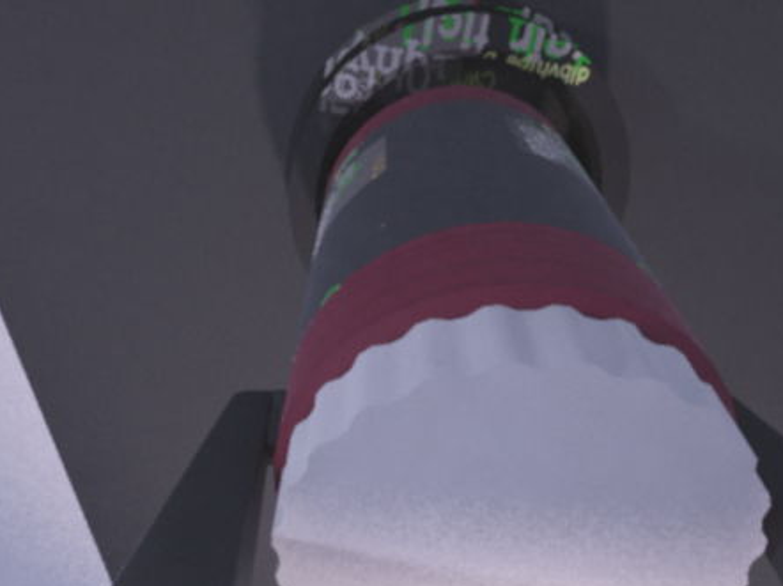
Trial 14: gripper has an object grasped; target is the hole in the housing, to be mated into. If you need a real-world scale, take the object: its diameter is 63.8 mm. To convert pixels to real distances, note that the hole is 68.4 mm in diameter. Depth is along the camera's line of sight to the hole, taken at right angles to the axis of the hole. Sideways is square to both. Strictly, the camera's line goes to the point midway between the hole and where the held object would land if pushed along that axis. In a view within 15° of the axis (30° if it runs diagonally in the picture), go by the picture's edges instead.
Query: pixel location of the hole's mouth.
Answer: (457, 207)
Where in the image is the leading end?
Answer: (449, 219)
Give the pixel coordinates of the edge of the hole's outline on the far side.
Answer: (494, 318)
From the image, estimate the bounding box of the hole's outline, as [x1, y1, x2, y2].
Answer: [323, 57, 593, 326]
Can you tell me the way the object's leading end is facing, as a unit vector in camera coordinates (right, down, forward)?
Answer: [0.04, -0.61, 0.79]
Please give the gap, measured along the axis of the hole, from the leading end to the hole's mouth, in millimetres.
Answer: 2.8 mm
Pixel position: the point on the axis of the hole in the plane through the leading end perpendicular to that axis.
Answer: (458, 211)
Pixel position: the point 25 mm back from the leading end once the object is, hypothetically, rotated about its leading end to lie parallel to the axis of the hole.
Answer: (461, 258)
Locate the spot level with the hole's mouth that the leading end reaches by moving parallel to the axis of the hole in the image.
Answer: (448, 216)
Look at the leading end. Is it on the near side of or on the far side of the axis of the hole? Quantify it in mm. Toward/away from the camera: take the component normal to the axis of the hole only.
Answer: far side, 1.2 mm
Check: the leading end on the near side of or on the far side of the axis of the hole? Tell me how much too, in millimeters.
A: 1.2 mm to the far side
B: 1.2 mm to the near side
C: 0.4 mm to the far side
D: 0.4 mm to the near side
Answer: A
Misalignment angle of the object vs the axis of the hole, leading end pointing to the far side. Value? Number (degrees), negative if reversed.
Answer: -1.1
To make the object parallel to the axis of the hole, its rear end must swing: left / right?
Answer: right
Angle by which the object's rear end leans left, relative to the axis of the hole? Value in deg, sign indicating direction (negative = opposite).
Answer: 2.9
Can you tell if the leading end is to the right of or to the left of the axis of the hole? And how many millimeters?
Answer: left, 2.9 mm
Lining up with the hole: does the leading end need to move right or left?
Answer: right
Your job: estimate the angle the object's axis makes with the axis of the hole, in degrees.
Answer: 3.1°
